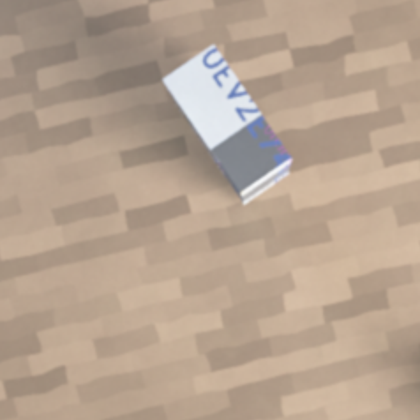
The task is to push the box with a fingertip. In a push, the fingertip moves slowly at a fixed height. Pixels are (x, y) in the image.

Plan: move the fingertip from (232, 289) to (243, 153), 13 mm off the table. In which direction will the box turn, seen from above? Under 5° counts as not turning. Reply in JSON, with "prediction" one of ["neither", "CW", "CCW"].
{"prediction": "CCW"}
